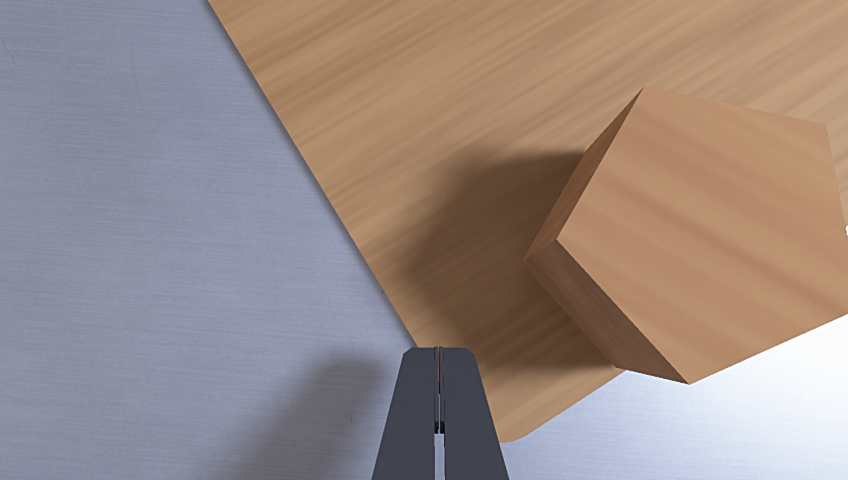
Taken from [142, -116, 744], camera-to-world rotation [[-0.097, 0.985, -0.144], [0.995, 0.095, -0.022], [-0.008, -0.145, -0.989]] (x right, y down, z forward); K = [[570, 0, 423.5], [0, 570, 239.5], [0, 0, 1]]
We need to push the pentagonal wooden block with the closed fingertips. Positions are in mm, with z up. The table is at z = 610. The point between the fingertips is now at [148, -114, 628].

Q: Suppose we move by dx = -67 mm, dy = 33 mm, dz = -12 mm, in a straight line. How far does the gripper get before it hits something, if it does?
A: About 25 mm

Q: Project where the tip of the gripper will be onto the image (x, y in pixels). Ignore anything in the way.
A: [603, 76]
